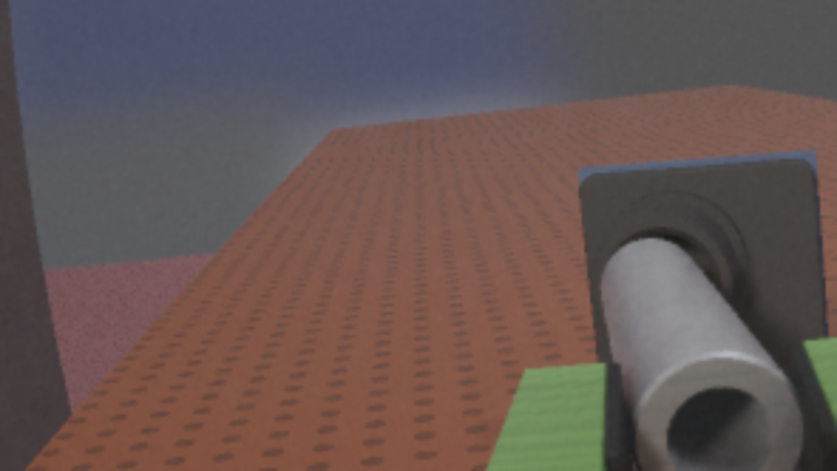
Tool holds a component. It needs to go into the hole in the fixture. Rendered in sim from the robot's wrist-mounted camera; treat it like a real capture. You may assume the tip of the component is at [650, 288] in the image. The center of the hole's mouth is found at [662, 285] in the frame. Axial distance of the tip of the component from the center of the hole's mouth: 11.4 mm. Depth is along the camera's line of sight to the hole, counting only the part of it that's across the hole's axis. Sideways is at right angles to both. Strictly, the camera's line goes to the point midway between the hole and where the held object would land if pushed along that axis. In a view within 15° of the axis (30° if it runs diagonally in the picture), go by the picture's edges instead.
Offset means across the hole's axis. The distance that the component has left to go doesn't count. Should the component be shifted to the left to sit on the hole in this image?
No
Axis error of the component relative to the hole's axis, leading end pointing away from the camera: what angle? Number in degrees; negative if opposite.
10
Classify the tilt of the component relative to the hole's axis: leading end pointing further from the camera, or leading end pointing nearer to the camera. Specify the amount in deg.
10° further
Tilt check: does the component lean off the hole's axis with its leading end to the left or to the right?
left
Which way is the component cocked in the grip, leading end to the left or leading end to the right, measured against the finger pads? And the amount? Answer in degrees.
4° left
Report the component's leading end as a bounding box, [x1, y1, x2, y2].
[600, 238, 700, 336]
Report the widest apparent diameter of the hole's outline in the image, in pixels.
103
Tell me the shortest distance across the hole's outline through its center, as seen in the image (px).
98
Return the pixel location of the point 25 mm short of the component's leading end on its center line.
[663, 316]
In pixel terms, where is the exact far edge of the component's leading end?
[629, 332]
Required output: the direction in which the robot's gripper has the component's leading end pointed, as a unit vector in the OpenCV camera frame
[-0.08, 0.00, 1.00]
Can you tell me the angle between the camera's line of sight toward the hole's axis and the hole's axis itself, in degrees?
17
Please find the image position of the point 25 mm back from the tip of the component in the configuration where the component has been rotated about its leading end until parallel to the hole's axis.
[627, 330]
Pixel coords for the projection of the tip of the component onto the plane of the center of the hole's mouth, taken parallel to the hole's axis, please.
[659, 272]
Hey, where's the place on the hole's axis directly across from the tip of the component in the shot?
[653, 302]
